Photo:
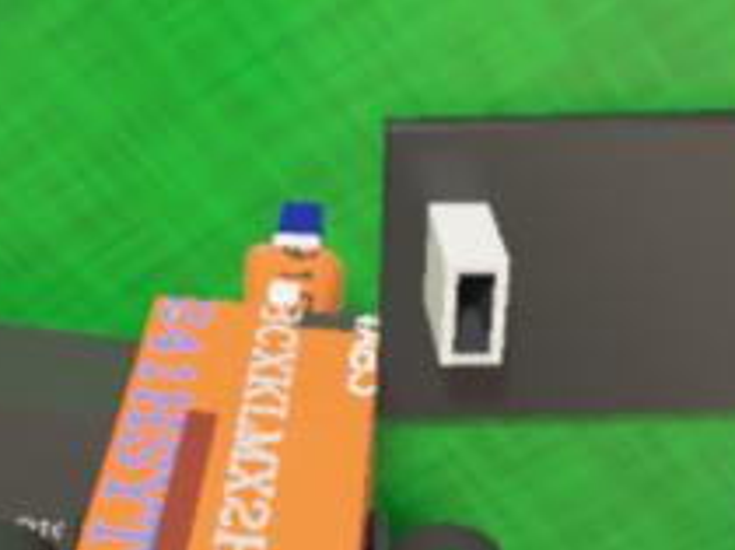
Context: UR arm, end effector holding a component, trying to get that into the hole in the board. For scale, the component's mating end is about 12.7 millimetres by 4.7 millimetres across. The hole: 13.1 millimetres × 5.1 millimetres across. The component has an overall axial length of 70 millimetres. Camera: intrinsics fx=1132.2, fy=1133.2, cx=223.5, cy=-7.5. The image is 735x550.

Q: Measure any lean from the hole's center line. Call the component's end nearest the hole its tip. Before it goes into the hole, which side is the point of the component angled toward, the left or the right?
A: It's angled toward the right.
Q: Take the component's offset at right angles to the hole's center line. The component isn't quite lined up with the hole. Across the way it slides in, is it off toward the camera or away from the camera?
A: toward
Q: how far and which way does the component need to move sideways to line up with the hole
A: 18.0 mm right
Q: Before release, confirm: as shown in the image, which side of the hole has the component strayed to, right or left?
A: Left
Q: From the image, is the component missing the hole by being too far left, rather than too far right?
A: Yes
